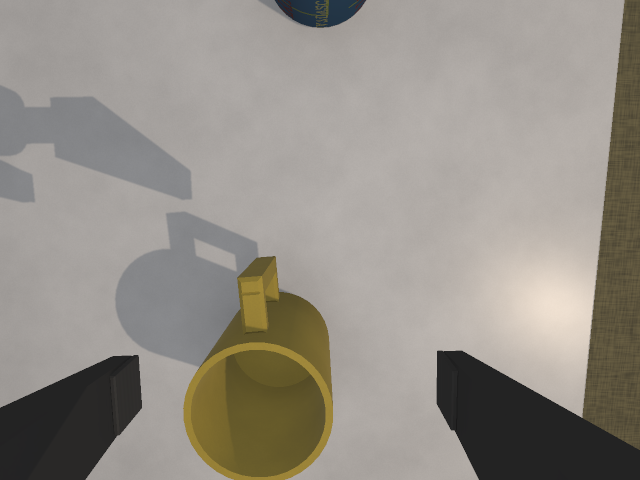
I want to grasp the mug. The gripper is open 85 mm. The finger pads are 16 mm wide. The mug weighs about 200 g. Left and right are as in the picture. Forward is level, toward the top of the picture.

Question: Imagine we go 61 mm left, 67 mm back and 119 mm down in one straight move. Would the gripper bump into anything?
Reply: Yes.
